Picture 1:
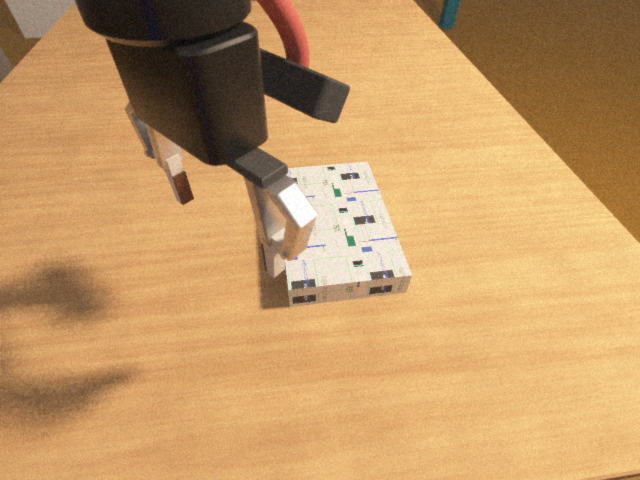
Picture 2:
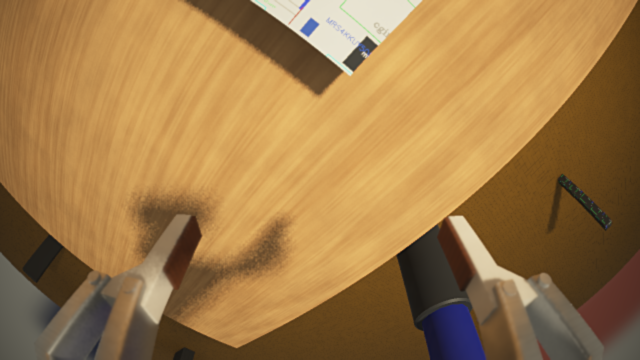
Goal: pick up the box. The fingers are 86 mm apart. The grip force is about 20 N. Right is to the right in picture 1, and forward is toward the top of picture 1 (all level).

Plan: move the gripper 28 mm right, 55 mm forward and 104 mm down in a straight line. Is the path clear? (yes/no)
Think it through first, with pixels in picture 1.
Path of the gripper's tip: (226, 231) to (282, 262)
Height above the table: 119 mm to 16 mm
After 106 mm, a finger hits the box at (314, 282).
Answer: no
